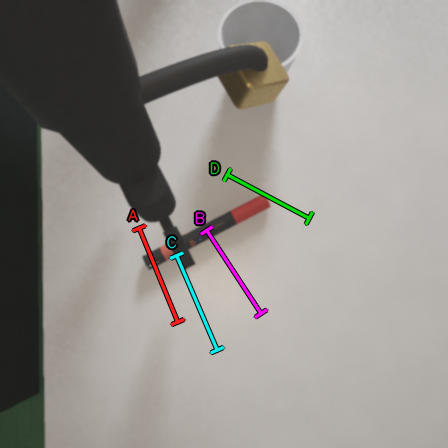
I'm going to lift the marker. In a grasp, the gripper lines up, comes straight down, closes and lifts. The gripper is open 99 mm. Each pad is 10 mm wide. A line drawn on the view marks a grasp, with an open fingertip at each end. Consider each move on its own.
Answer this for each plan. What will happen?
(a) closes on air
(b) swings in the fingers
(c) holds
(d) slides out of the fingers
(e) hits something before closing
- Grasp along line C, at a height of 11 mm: e
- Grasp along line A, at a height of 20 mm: a
